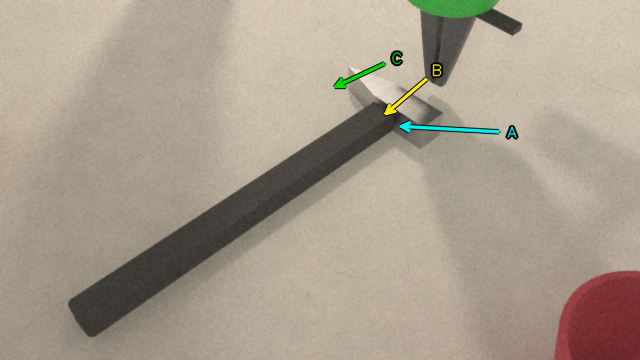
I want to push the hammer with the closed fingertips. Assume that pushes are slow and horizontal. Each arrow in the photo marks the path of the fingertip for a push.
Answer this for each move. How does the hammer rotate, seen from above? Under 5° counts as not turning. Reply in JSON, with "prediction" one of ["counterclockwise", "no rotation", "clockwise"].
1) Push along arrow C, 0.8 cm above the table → {"prediction": "counterclockwise"}
